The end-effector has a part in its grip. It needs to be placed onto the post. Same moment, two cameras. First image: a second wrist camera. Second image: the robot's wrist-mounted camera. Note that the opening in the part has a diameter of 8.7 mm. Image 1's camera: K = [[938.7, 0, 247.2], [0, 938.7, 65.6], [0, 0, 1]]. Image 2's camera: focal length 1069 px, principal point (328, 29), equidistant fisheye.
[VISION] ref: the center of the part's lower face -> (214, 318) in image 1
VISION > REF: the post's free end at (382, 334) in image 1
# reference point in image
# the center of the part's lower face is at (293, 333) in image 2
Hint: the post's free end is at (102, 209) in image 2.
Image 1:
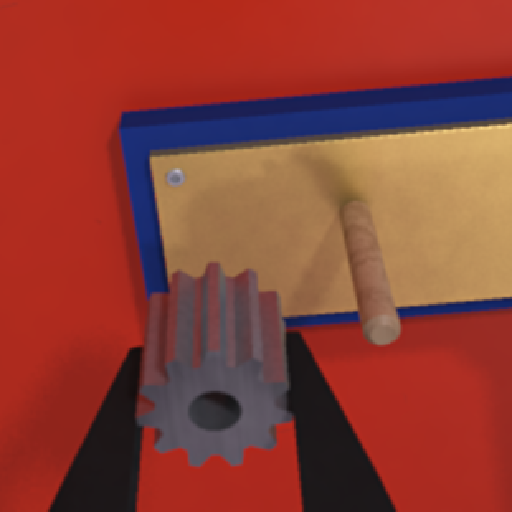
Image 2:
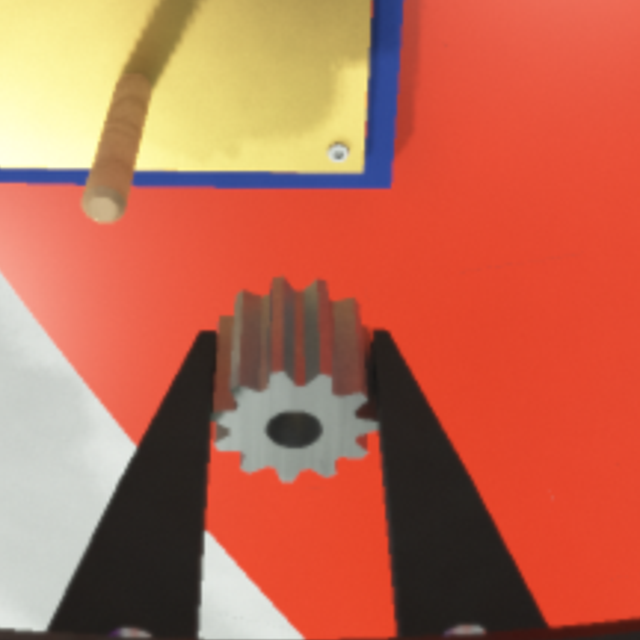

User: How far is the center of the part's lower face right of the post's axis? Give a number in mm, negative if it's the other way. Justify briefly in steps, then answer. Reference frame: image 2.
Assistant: Leading end at (293, 333), post at (102, 209)
Gap along the axis ≈ 11.0 mm
Pushed straight on, it lands at (292, 292)
Its miss has a component of 199.0 px right
Scale that way ≈ 5.82 px/mm
Offset = 199.0 / 5.82 = 34.2 mm
Answer: 34.2
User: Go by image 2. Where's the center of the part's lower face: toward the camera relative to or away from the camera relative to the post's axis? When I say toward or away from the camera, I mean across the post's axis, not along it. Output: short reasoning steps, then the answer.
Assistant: Image 2: leading end at (293, 333), post at (102, 209)
Image 1: leading end at (214, 318), post at (382, 334)
Let g be the gap along the axis, d the offset away from image 2's camera, and s the offset to the right in image 2
s ≈ 34.2 mm
In image 2 it looks 12.8 mm out along the axis: 0.6 g + 0.79 d - 0.13 s = 12.8
In image 1 it looks -8.8 mm out along the axis: 0.68 g - 0.7 d - 0.2 s = -8.8
Solving: g = 11.0 mm, d = 13.5 mm
Answer: Away
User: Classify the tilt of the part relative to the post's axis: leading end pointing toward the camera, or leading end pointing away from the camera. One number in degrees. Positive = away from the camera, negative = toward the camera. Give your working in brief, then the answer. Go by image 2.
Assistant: If it were straight, the part would be seen about 42° from end-on
It's seen about 42° from end-on
Its back end leans 42 - 42 = 0°
Answer: 0
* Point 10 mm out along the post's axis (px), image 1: (391, 370)
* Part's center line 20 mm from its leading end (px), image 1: (214, 400)
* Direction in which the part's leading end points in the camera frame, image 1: [-0.03, -0.44, 0.90]
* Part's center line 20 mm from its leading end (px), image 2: (294, 419)
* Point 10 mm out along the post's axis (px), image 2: (93, 244)
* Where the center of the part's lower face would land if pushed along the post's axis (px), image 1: (214, 279)
